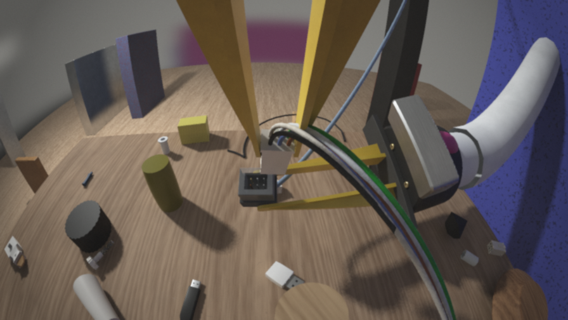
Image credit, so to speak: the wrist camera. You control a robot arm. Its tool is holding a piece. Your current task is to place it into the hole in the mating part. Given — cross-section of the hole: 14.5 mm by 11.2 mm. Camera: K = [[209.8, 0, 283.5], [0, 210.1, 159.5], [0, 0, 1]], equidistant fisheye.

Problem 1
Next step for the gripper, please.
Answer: Tilt the piece's rear end 8° left and 2° to the far side, pivoting on its tip. Shift the piece 12.1 mm left and 1.9 mm to the near side. Then guide it straight in.

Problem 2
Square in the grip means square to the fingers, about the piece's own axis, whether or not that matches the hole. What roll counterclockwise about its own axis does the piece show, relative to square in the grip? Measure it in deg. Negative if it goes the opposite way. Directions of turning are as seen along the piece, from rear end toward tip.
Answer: 0
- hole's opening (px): (255, 180)
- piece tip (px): (272, 165)
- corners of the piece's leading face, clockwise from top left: (260, 157), (284, 157), (284, 174), (260, 174)
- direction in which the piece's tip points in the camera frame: [-0.13, 0.44, 0.89]
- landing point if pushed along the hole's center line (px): (273, 173)
